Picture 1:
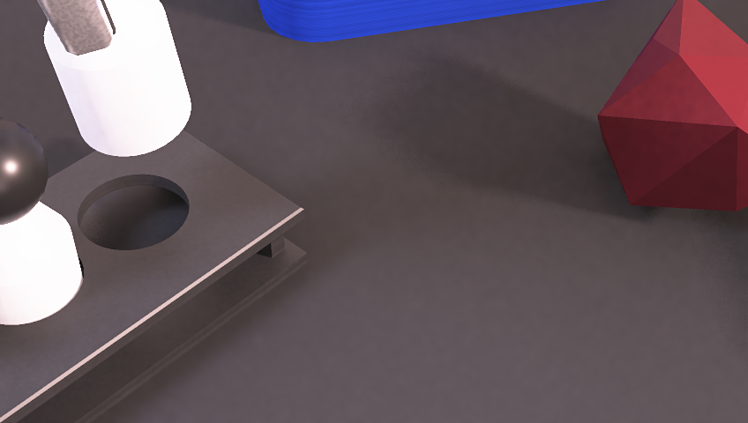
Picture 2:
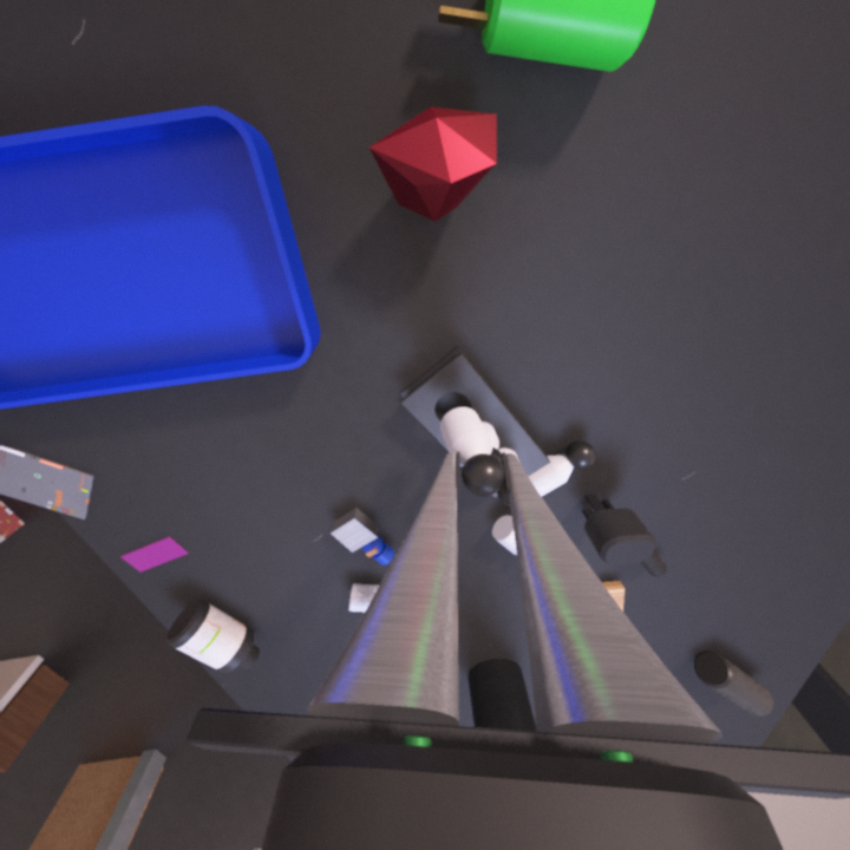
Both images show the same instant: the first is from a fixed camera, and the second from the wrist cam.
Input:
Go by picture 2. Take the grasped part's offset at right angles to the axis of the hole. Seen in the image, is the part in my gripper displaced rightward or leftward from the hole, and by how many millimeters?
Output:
Rightward, 1 mm
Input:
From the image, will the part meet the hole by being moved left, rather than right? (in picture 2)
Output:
Yes
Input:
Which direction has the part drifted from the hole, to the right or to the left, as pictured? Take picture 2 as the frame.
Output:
It has drifted to the right.
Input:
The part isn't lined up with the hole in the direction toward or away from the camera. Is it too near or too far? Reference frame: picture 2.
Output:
Too near
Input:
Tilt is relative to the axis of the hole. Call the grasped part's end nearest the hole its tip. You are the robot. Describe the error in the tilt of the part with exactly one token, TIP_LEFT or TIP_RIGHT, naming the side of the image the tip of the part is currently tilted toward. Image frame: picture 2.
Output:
TIP_LEFT
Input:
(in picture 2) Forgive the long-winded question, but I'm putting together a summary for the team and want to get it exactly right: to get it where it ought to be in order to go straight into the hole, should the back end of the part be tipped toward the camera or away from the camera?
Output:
Toward
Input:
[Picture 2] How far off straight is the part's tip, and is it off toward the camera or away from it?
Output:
7°, toward the camera
